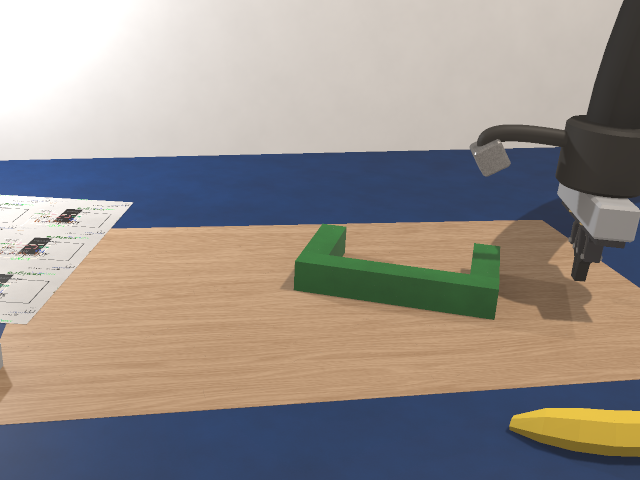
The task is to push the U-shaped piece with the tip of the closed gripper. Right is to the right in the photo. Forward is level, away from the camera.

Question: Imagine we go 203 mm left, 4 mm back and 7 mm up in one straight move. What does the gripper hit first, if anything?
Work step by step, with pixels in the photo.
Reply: Path of the gripper's tip: [577, 278] to [346, 262]
Height above the table: 14 mm to 21 mm
After 66 mm, a finger hits the U-shaped piece at [497, 270].
Answer: The U-shaped piece
